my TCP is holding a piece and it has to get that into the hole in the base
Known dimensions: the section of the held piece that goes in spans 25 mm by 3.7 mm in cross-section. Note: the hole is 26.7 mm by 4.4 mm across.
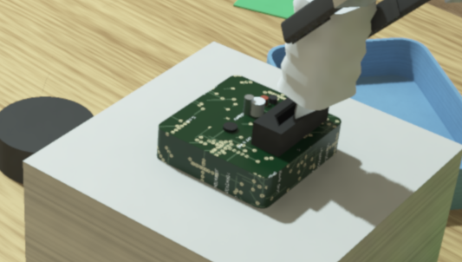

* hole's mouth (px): (292, 109)
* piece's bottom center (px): (312, 108)
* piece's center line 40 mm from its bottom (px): (329, 29)
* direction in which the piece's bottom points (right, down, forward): [-0.07, 0.77, 0.64]
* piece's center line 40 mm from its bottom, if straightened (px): (324, 27)
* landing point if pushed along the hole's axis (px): (312, 109)
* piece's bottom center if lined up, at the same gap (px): (292, 108)
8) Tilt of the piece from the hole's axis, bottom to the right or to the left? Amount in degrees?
left, 3°
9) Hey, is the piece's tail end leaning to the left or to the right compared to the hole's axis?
right
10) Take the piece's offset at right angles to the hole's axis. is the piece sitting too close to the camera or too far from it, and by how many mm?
too far from the camera, 1.9 mm
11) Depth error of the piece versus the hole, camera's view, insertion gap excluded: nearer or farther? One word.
farther
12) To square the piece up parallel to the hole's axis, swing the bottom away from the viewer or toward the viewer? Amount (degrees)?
toward, 2°
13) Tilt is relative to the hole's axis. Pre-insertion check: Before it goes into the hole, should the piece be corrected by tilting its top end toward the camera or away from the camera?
Its top end should be tilted 2° away from the camera.
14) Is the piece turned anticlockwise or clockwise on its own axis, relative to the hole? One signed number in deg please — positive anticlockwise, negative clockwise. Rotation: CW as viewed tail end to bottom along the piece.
-12
